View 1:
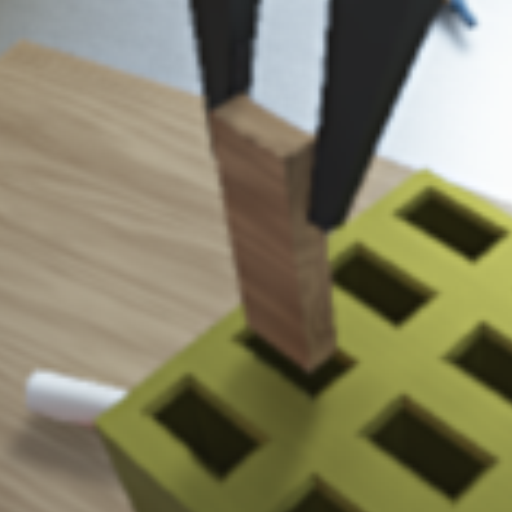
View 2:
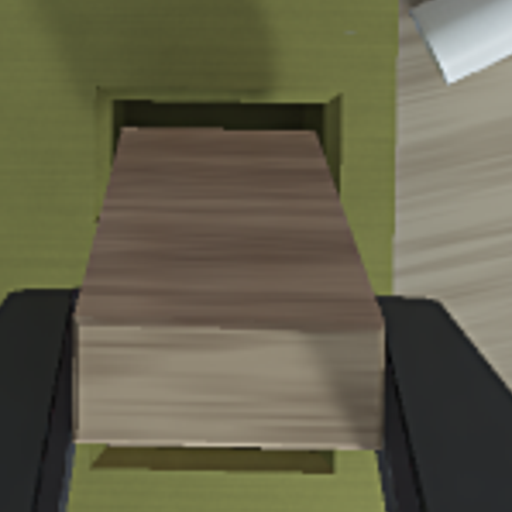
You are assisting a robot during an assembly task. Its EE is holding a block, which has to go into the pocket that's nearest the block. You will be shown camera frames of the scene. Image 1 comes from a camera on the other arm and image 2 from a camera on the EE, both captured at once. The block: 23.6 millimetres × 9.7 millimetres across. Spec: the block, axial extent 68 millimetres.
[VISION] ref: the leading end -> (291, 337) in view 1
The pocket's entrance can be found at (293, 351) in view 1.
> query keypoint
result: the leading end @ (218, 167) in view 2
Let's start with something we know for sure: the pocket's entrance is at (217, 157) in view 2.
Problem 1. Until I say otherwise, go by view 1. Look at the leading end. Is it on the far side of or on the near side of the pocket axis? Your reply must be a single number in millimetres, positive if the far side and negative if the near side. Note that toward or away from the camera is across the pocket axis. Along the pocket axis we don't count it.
0.0
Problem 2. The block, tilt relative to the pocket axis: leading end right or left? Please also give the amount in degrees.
0°
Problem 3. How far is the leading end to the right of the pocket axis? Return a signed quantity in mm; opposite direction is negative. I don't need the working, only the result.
0.0
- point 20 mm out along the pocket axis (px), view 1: (285, 299)
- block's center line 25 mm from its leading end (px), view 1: (281, 269)
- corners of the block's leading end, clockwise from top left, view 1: (248, 324), (273, 305), (335, 350), (310, 370)
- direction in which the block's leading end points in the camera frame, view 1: [-0.05, 0.65, 0.76]
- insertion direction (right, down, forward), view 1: [-0.05, 0.65, 0.76]
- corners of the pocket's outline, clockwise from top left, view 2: (111, 102), (326, 106), (324, 212), (109, 207)
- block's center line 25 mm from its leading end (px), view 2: (220, 224)
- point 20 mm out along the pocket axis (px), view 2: (219, 198)
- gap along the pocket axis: 5.6 mm
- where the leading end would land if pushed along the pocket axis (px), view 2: (217, 157)
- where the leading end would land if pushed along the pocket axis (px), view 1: (293, 351)
